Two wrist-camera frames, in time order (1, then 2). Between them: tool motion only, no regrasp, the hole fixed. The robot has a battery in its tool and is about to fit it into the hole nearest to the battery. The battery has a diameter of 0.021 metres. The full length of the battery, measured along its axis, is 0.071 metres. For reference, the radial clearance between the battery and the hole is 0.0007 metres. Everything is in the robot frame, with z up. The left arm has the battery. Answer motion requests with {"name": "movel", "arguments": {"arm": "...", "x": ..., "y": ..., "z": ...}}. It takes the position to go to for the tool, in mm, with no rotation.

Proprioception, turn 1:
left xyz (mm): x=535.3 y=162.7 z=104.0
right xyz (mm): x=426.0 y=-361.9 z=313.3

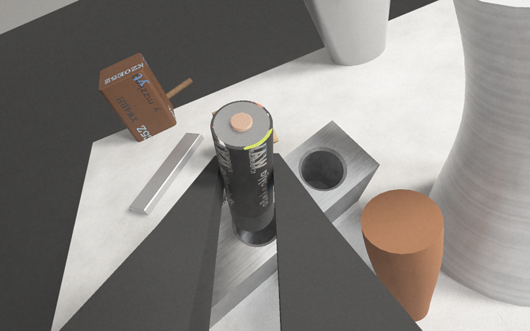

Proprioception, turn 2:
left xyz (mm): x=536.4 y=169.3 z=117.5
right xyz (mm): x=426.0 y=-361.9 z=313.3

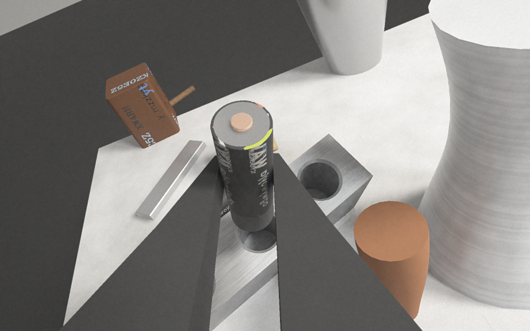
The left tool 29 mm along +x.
{"name": "movel", "arguments": {"arm": "left", "x": 565.4, "y": 169.3, "z": 117.5}}
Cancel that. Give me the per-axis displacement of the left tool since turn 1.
x=1.1 y=6.6 z=13.5
